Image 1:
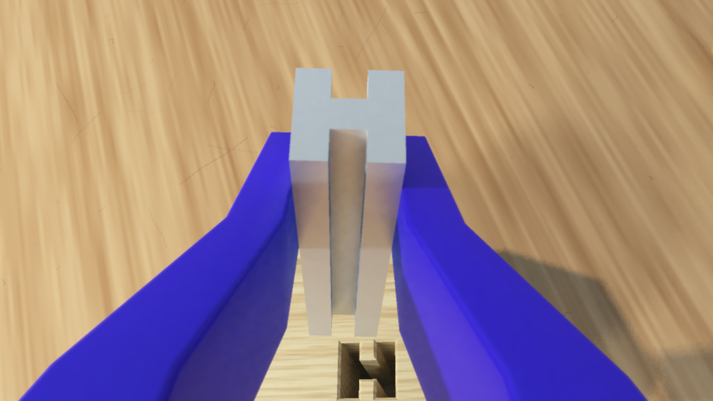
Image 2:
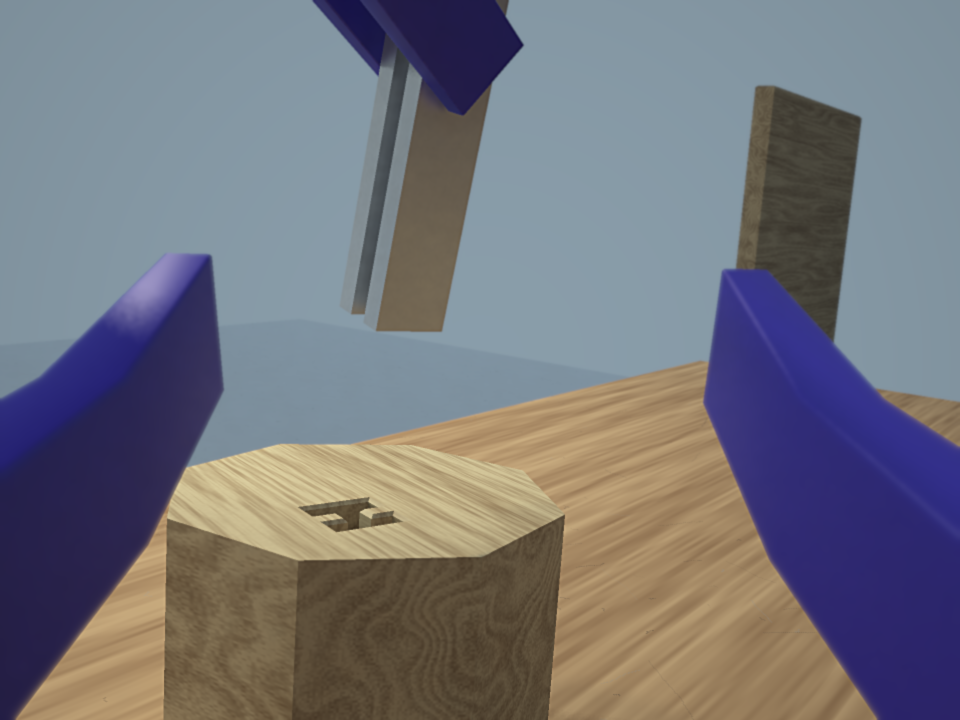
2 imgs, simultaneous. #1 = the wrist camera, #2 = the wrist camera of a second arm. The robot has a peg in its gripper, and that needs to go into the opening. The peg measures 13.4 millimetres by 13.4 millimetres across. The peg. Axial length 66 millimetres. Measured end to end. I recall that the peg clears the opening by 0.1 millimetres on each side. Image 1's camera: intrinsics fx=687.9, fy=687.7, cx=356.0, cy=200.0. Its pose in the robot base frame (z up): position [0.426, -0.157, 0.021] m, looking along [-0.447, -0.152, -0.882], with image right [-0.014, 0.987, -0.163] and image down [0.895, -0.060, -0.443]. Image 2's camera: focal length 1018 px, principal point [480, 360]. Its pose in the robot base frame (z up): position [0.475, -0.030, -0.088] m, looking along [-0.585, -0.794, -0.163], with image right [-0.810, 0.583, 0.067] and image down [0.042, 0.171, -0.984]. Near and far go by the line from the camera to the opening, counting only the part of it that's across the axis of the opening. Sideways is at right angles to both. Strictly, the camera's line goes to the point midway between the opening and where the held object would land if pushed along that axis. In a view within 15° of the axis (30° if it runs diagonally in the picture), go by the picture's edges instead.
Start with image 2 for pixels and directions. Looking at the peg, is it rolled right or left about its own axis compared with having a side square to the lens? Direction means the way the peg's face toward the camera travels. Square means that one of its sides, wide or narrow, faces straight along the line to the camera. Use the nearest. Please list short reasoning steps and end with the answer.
Across its tip, its midline runs from [357, 318] to [422, 319]
Square to the camera, that would run from [352, 311] to [427, 326]
So it's rolled about 33° right
Final answer: Right

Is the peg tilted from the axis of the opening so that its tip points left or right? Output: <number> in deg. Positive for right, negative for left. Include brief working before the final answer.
Tip at [390, 319]
30 mm back along its center line: [422, 149]
If it were straight, that would be at [399, 145]
The difference has a component of 22.0 px right
At about 5.94 px/mm, that's 22.0 / 5.94 = 3.7 mm
Its rear end leans asin(3.7 / 30) = 7° that way, so its tip points left
Final answer: -7

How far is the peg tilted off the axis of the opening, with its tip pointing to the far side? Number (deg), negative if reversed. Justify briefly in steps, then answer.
If it were straight, the peg would be seen about 83° from end-on
It's seen about 74° from end-on
Its rear end leans 83 - 74 = 9° to the near side, so its tip points to the far side
Final answer: 9

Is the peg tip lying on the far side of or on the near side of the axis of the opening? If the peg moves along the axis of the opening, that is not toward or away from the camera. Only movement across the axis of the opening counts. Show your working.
Image 2: tip at [390, 319], opening at [354, 513]
Image 1: tip at [343, 304], opening at [367, 369]
Let g be the gap along the axis, d the offset away from image 2's camera, and s the offset to the right in image 2
s ≈ 4.7 mm
In image 2 it looks 33.9 mm out along the axis: 0.95 g + 0.31 d = 33.9
In image 1 it looks 13.3 mm out along the axis: 0.27 g + 0.87 d + 0.42 s = 13.3
Solving: g = 35.0 mm, d = 2.2 mm
Final answer: Far side
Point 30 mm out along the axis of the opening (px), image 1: [345, 336]
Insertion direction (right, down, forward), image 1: [0.16, 0.44, 0.88]
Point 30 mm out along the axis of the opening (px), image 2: [362, 347]
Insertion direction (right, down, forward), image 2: [-0.07, 0.98, 0.16]
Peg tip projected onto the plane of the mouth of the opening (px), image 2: [380, 510]
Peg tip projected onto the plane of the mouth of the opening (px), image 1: [369, 348]
